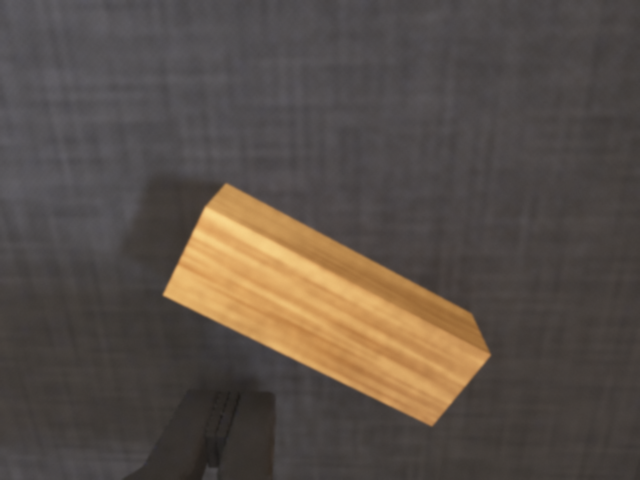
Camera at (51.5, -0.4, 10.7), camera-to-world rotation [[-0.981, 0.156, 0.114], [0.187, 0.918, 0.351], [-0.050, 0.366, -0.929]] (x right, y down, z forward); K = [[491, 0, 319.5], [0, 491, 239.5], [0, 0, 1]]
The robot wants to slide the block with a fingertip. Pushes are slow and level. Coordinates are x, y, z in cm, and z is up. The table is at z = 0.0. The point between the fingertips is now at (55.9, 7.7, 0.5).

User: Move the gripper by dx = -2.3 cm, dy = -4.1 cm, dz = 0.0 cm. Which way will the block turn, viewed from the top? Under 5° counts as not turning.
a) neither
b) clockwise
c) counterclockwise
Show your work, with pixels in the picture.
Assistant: The push goes from (231, 406) to (282, 250).
In the picture, it goes mostly up.
The center of mass is at (329, 305). Projected to the push's height, it's at (329, 298).
The push's line passes left of the center of mass.
Pushing up, left of the center of mass, turns it clockwise.
Answer: b

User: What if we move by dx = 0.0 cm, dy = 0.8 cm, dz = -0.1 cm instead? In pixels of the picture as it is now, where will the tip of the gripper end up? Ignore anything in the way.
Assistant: (239, 429)

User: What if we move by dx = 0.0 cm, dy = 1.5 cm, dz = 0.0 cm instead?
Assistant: (245, 449)

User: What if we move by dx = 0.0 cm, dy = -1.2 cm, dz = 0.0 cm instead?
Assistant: (219, 367)
